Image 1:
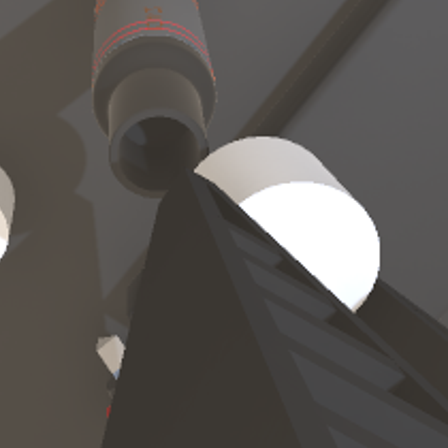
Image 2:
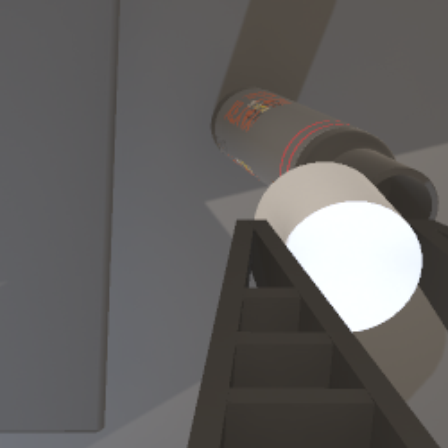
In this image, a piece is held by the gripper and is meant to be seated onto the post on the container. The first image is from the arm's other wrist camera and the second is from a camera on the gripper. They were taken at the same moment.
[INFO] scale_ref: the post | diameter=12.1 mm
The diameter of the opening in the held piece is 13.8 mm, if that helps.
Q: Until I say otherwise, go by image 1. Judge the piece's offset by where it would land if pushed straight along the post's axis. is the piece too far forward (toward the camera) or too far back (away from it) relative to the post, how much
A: too far back, 8.0 mm
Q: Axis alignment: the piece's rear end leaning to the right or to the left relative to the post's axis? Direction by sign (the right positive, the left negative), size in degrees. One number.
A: +8
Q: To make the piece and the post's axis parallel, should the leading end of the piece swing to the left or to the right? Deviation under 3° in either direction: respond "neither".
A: Right
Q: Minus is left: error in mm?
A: 10.2 mm
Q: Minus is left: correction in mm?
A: -10.2 mm
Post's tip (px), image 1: (158,154)
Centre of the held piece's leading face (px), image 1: (255,209)
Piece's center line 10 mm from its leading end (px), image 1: (277,240)
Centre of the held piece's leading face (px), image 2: (318,222)
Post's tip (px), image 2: (399,207)
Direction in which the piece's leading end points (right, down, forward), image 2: [0.04, -0.32, 0.95]
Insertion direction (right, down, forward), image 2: [-0.05, -0.20, 0.98]
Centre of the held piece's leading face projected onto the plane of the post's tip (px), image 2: (312,217)
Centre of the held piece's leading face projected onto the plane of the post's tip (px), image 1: (253,200)
